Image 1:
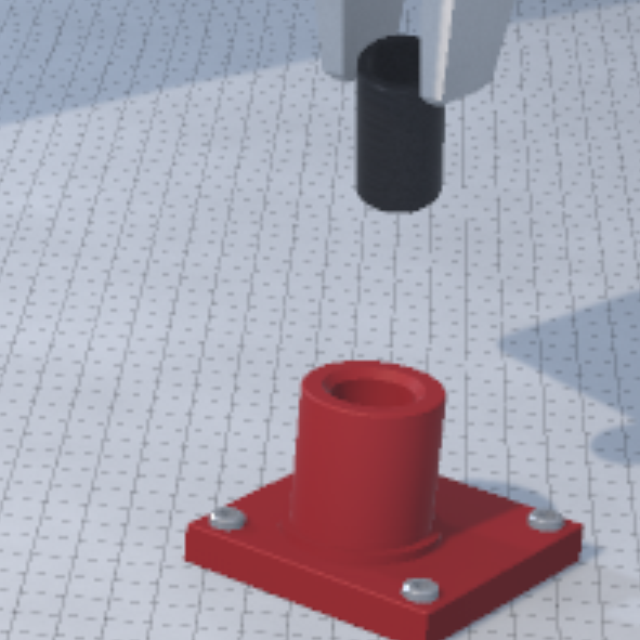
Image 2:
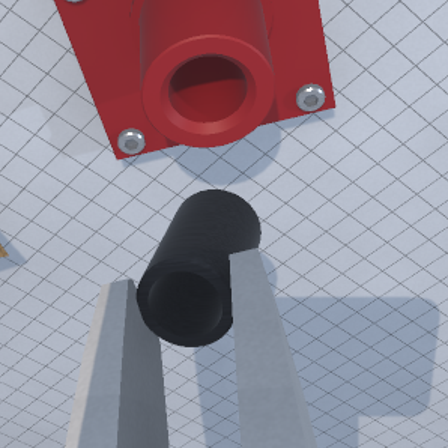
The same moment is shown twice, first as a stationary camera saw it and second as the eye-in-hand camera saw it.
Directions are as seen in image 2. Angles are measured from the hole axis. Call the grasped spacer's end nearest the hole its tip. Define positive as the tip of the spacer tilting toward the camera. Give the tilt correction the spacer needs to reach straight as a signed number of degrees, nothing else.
20
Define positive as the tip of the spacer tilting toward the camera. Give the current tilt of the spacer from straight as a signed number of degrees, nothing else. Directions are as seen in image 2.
-20
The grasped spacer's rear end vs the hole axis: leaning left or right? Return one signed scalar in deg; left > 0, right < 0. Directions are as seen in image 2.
12
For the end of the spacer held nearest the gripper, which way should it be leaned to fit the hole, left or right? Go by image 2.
right
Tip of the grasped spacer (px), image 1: (398, 184)
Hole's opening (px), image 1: (373, 386)
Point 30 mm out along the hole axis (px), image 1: (389, 231)
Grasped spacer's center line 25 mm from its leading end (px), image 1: (401, 72)
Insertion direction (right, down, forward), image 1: [-0.05, 0.86, 0.51]
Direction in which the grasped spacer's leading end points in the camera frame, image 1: [0.05, 0.59, 0.80]
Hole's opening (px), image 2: (208, 95)
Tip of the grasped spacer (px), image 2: (216, 230)
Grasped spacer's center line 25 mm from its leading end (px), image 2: (188, 298)
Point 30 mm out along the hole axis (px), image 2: (217, 194)
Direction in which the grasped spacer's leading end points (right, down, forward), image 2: [0.26, -0.50, 0.82]
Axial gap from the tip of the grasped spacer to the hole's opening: 39 mm
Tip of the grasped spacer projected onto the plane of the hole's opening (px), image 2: (204, 97)
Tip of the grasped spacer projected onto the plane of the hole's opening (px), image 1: (378, 387)
